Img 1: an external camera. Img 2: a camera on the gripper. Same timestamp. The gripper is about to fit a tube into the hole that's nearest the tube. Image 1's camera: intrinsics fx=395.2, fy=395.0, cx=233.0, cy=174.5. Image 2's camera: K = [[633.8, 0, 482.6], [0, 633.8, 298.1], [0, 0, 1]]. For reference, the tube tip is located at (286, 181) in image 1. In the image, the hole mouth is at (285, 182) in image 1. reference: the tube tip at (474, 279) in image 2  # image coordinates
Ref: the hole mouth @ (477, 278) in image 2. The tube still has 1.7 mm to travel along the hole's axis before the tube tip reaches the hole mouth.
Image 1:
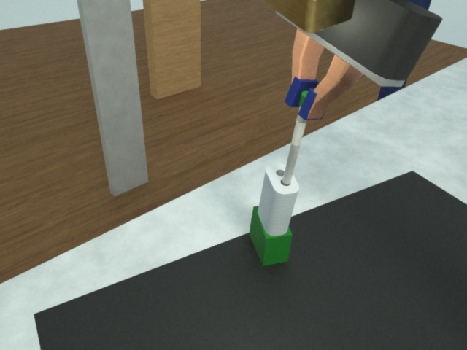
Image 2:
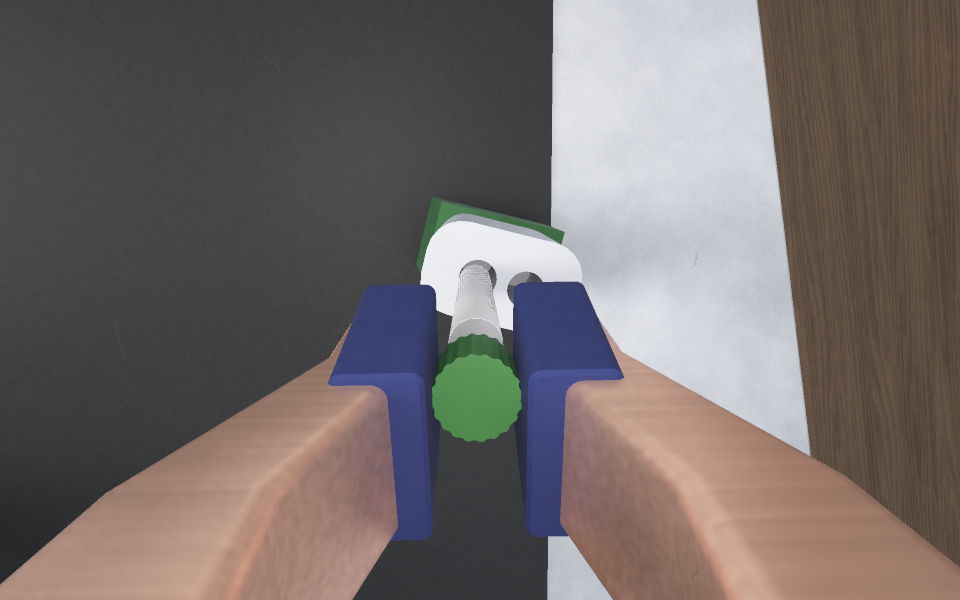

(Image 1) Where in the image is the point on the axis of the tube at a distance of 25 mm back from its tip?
(290, 163)

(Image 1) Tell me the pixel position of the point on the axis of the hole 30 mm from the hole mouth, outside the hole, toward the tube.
(290, 160)

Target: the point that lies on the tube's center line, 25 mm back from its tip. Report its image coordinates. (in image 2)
(475, 293)

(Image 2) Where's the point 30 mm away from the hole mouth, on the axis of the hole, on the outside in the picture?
(478, 295)

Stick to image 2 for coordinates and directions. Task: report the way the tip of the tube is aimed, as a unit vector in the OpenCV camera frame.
[-0.02, -0.16, 0.99]

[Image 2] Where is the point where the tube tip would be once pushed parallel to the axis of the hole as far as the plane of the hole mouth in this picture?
(474, 278)

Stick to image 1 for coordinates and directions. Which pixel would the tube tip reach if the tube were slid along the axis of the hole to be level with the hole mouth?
(286, 182)
